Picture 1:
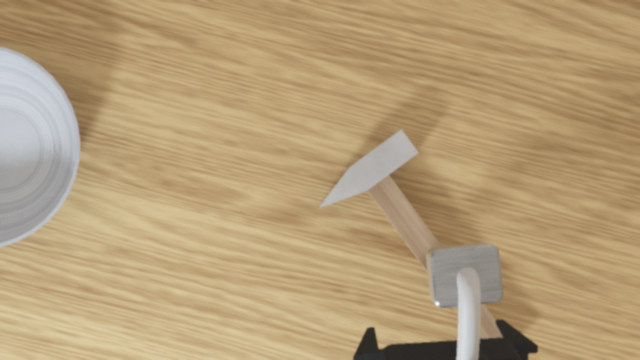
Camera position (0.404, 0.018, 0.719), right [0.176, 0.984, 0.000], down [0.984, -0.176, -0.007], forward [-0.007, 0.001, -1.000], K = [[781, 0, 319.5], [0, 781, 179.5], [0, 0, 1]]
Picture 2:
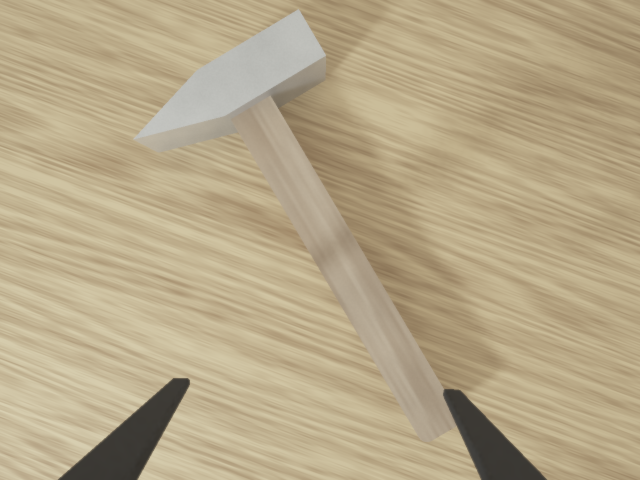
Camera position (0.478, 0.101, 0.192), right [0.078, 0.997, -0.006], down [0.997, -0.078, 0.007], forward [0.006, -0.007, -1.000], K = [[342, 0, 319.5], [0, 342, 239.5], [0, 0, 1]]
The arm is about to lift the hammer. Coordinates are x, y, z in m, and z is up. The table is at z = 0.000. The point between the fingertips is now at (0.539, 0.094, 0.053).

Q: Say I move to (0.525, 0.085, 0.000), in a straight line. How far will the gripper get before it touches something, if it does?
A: About 0.036 m

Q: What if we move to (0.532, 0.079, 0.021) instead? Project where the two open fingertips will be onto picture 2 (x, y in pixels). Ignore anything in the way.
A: (182, 344) and (389, 352)

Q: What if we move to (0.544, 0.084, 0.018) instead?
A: (198, 365) and (400, 374)
